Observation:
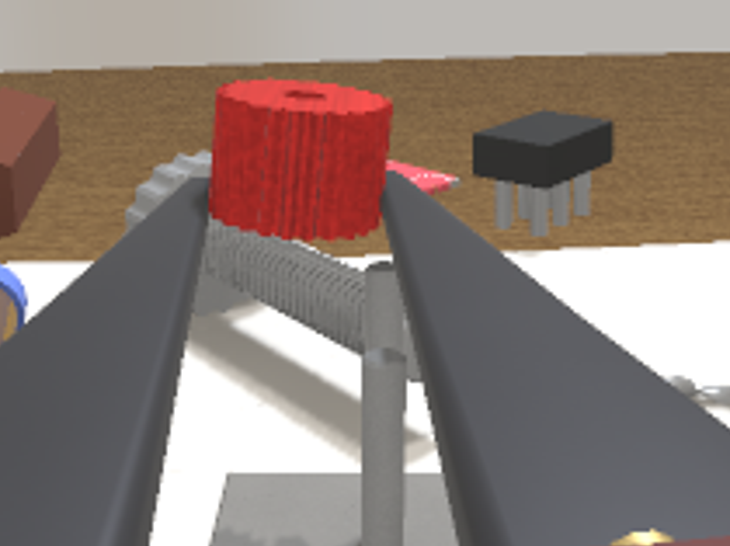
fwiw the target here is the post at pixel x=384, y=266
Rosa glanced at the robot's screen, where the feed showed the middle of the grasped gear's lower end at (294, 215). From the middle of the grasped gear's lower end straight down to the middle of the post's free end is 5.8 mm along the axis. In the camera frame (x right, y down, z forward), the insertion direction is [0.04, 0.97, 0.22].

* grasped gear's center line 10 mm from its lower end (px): (300, 144)
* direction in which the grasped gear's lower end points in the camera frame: [-0.07, 0.98, 0.21]
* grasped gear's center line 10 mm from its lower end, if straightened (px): (292, 144)
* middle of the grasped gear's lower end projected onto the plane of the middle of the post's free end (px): (295, 255)
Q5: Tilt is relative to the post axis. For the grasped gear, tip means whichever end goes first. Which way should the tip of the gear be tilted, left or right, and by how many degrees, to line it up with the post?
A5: Right, 6 degrees
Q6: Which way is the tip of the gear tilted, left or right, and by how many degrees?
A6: Left, 6 degrees
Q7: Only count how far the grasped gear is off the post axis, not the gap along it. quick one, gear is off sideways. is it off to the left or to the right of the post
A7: to the left
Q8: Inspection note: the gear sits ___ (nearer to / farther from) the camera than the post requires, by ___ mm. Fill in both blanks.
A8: Farther from, 5 mm
